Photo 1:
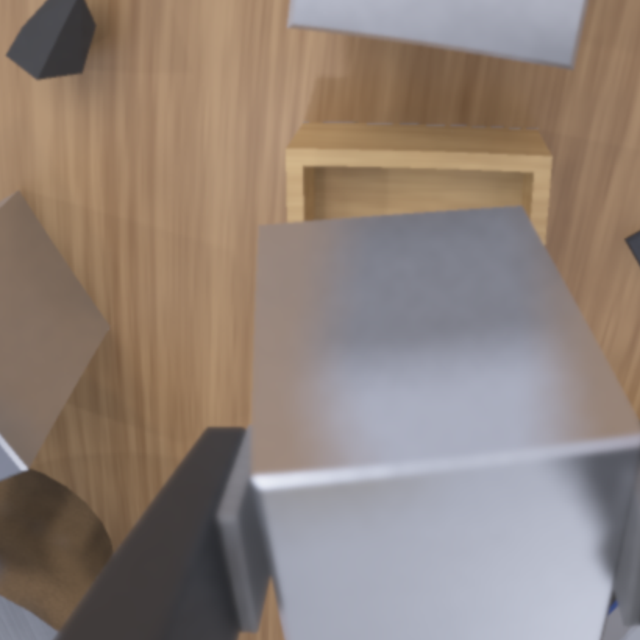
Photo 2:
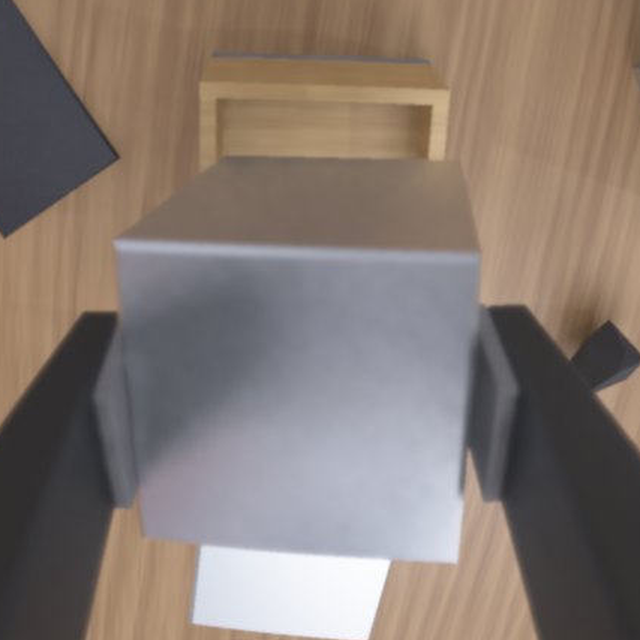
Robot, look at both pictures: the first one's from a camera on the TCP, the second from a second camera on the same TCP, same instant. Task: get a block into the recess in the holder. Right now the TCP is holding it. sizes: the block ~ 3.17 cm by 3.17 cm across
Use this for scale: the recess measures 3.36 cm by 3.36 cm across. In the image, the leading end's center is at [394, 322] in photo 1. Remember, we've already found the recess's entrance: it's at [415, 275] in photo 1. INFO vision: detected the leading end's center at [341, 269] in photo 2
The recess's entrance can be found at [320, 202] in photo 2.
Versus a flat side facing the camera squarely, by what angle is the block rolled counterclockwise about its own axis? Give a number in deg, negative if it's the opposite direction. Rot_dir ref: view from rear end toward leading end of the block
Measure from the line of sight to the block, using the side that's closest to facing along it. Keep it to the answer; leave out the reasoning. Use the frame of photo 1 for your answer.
-8.5

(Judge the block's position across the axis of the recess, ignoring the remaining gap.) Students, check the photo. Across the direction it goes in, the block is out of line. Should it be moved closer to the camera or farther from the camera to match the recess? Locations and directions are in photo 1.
Farther

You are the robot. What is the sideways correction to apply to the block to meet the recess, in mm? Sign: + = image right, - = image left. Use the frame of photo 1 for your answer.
+2 mm

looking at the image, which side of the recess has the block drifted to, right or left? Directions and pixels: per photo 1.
left

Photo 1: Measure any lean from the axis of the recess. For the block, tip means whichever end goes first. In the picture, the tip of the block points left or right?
left

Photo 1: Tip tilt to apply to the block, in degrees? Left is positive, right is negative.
-9.2°

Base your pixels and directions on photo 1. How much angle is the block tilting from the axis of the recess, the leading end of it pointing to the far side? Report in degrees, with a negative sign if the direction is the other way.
-7.8

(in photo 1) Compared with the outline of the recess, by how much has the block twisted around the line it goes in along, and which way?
Anticlockwise, 2.7°.
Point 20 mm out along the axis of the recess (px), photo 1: [412, 332]
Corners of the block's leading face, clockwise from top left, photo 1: [264, 227], [515, 208], [504, 402], [288, 423]
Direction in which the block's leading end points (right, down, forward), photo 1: [-0.17, -0.53, 0.83]
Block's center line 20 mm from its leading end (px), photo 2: [324, 321]
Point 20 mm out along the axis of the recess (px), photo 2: [324, 255]
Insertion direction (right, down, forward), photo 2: [-0.02, -0.37, 0.93]
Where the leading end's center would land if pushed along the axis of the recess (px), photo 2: [334, 212]
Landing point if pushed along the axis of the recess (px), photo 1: [399, 264]
